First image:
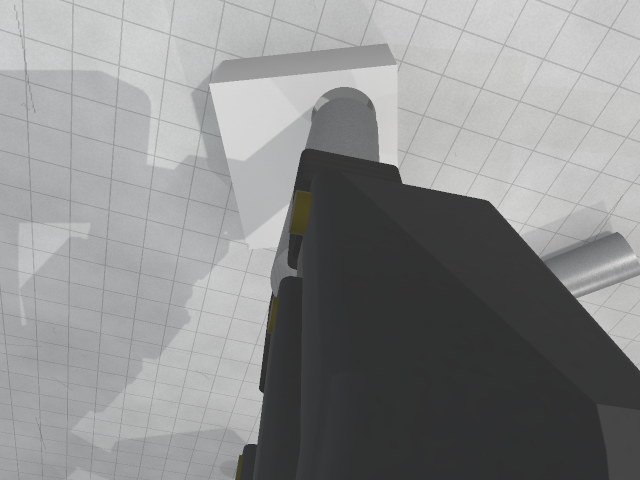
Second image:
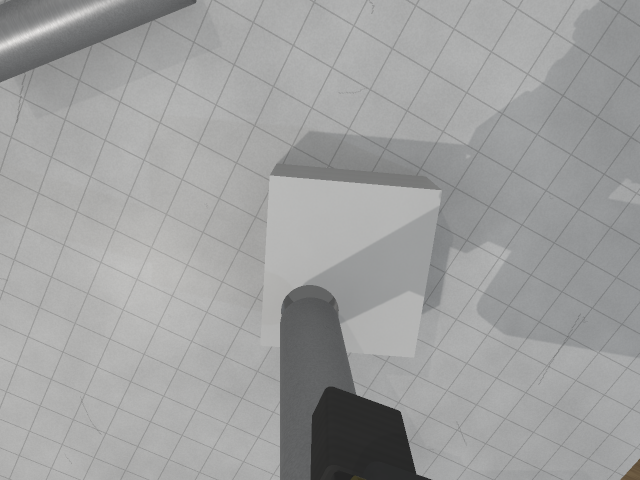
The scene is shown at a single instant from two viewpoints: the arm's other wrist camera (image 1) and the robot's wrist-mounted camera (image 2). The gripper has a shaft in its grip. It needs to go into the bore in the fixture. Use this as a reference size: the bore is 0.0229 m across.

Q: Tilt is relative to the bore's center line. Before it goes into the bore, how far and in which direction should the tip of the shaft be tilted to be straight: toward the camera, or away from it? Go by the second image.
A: 2° away from the camera

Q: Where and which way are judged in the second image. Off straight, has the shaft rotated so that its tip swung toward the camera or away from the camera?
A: Toward the camera

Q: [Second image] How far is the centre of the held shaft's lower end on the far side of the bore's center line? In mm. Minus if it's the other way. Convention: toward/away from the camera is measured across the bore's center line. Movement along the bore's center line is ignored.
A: +0.1
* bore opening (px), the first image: x=343, y=119
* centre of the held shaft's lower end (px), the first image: x=344, y=130
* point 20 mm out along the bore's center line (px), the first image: x=346, y=143
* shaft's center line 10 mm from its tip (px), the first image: x=343, y=142
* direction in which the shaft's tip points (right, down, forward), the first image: [0.08, -0.56, 0.82]
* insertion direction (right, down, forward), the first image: [0.00, -0.58, 0.81]
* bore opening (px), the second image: x=309, y=311
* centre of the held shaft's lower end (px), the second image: x=309, y=323
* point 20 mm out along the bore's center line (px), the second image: x=308, y=336
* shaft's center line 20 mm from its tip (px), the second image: x=313, y=354
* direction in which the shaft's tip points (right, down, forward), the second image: [-0.08, -0.34, 0.94]
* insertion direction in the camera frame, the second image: [0.00, -0.31, 0.95]
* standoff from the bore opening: 10.1 mm
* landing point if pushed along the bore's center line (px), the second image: x=310, y=311
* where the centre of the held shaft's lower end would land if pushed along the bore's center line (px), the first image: x=343, y=119
